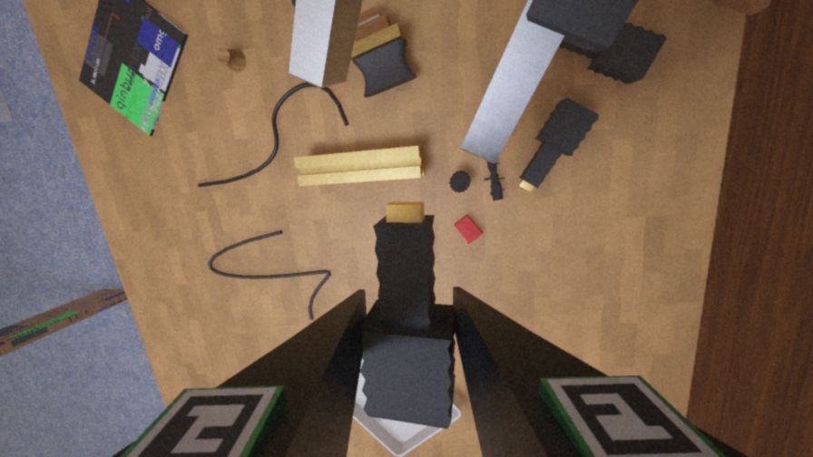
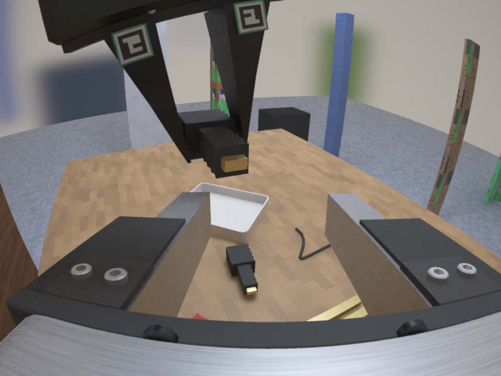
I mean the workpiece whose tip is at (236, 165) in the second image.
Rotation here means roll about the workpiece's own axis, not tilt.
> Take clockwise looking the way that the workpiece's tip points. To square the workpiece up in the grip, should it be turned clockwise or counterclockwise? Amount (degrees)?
13° clockwise

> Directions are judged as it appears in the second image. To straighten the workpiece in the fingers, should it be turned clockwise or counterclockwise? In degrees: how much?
13° counterclockwise

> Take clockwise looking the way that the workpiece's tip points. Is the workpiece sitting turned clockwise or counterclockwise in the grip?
Counterclockwise

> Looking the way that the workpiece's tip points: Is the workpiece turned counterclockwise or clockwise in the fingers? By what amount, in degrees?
13° counterclockwise
